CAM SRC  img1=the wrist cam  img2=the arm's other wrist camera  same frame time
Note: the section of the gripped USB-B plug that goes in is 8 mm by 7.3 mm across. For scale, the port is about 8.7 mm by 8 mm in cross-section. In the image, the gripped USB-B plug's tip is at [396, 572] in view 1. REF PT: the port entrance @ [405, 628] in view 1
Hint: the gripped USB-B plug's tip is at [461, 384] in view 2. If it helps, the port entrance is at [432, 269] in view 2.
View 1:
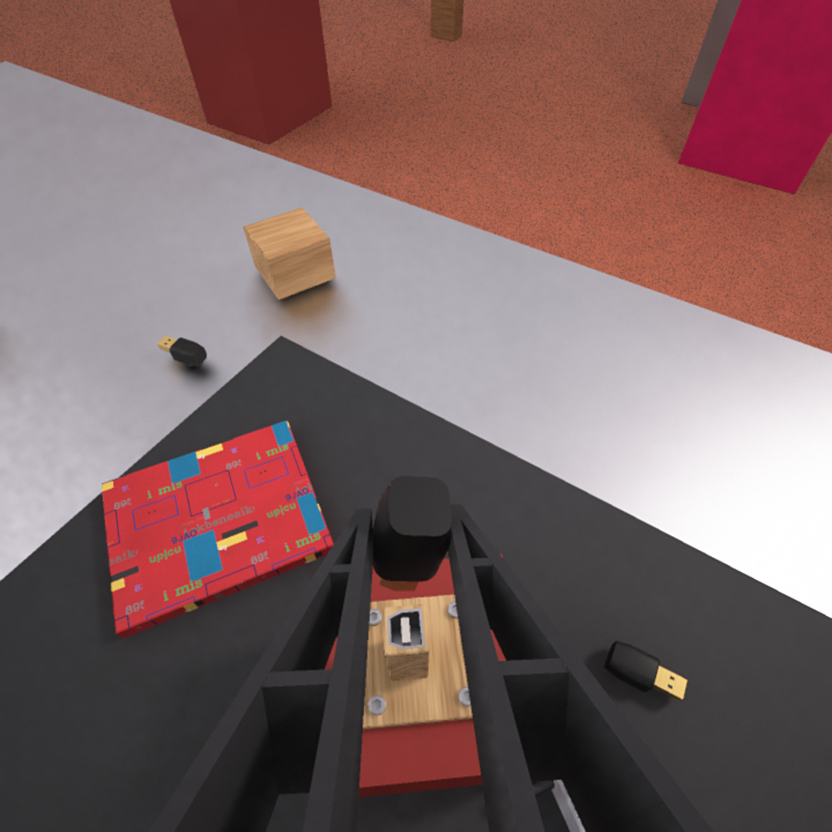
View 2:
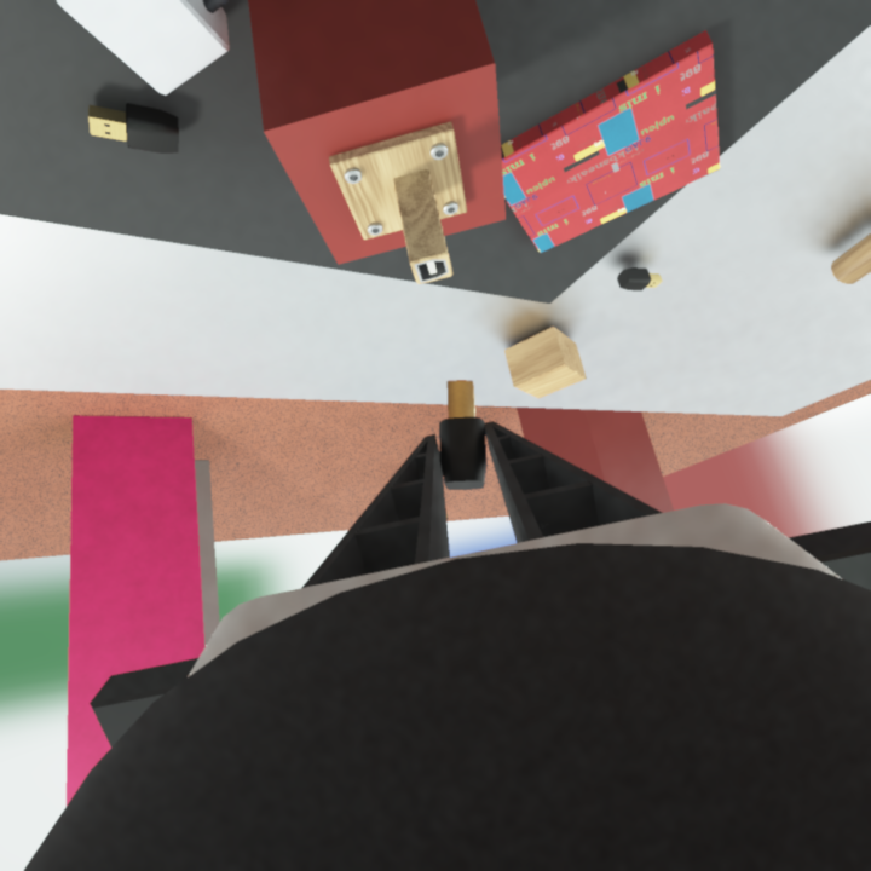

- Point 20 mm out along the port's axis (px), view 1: [403, 605]
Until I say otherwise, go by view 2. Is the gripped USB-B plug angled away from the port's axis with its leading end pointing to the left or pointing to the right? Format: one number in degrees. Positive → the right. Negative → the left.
10
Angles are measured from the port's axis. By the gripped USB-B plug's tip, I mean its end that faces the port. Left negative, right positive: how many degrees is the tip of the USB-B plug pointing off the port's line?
10°
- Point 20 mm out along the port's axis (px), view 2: [444, 325]
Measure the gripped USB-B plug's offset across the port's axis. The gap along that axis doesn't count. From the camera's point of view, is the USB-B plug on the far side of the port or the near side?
The far side
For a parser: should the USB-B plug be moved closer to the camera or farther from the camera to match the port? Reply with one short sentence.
It should be moved closer to the camera.
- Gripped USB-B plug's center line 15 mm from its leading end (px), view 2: [462, 434]
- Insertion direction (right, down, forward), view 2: [-0.19, -0.93, 0.32]
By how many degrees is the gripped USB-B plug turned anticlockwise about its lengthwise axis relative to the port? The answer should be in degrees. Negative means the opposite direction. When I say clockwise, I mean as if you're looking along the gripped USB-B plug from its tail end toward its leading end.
-2
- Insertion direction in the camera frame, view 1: [0.02, 0.60, 0.80]
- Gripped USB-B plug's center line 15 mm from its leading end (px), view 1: [406, 542]
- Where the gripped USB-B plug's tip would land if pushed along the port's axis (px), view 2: [435, 270]
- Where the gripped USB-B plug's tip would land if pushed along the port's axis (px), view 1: [402, 626]
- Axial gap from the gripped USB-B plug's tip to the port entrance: 39.5 mm
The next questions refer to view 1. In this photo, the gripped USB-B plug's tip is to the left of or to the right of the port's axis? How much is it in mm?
0.9 mm left
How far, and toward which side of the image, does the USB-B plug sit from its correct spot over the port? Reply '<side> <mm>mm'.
left 0.9mm
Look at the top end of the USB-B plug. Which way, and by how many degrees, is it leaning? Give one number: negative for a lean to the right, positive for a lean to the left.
-10°
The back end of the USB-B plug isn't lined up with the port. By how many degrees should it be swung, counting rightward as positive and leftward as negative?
-10°
